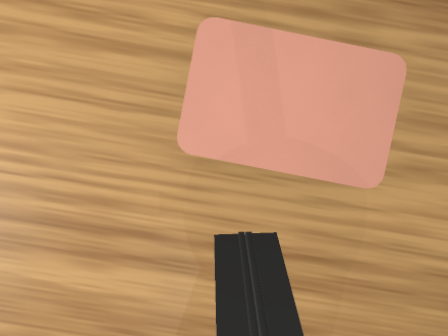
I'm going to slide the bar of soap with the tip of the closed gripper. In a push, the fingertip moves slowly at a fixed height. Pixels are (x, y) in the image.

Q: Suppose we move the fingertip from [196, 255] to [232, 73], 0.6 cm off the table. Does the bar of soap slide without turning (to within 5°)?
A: No.
